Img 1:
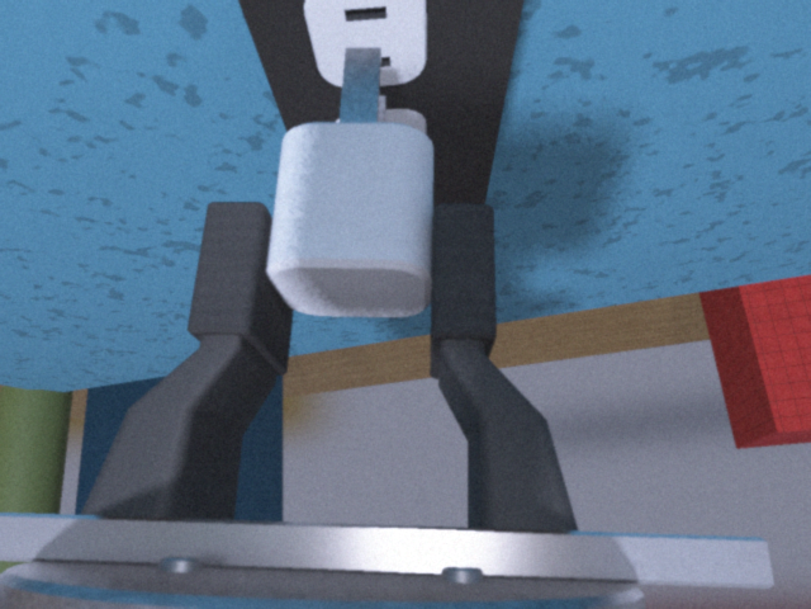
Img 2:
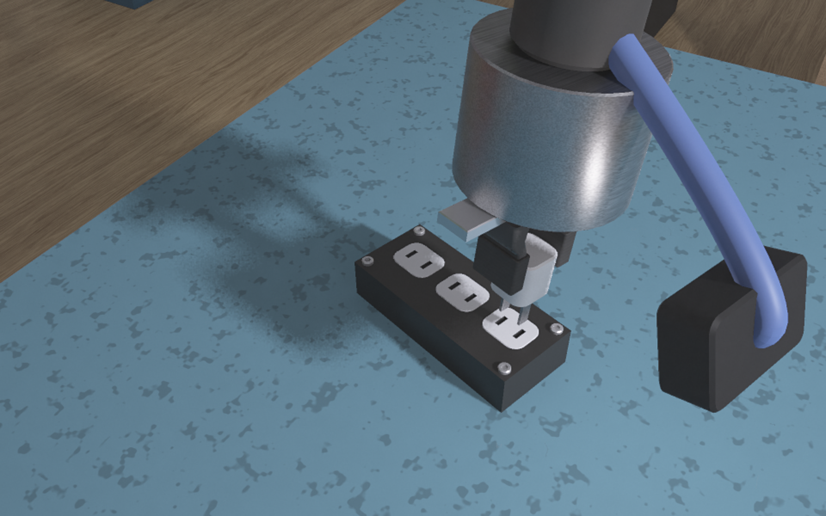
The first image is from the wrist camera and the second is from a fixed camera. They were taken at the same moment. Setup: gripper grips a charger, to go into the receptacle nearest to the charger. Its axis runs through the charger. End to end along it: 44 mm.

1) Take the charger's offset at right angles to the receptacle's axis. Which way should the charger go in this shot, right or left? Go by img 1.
It should go right.
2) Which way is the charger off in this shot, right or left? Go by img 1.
It's off to the left.
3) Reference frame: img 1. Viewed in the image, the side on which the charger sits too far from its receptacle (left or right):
Left
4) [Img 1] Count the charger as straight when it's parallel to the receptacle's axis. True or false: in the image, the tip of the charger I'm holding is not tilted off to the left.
True
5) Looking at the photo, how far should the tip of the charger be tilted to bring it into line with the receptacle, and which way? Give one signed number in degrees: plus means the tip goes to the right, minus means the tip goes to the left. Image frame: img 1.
-6°
